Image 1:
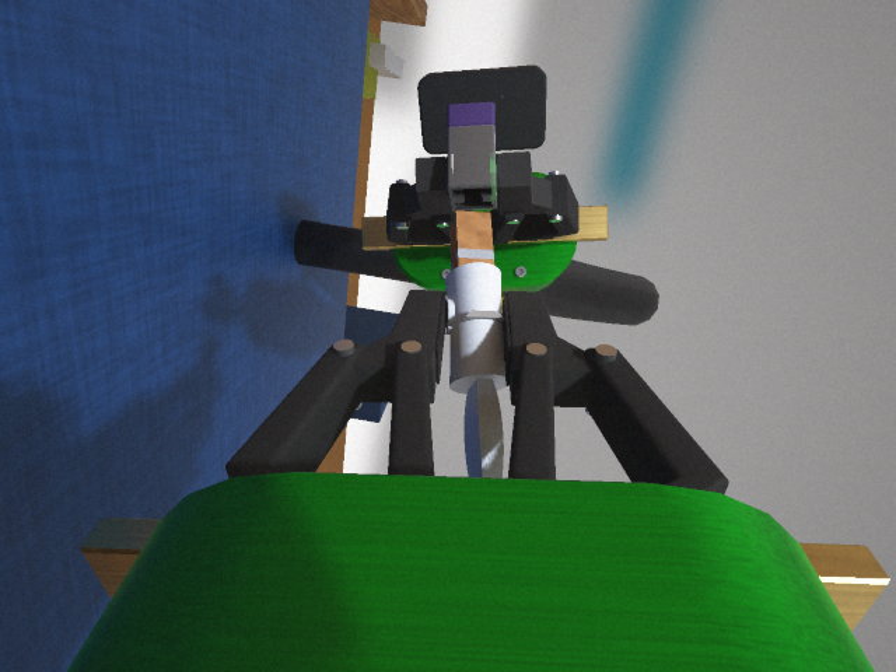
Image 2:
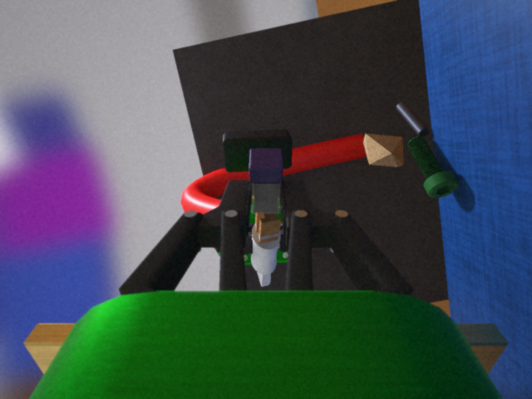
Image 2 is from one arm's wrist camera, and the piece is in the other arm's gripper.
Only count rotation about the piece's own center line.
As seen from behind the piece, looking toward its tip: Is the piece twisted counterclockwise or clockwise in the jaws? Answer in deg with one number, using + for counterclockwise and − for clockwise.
-13

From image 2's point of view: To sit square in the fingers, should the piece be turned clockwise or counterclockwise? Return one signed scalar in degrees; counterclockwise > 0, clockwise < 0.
-13

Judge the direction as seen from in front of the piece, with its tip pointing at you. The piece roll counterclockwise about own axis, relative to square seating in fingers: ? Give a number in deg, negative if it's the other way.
13
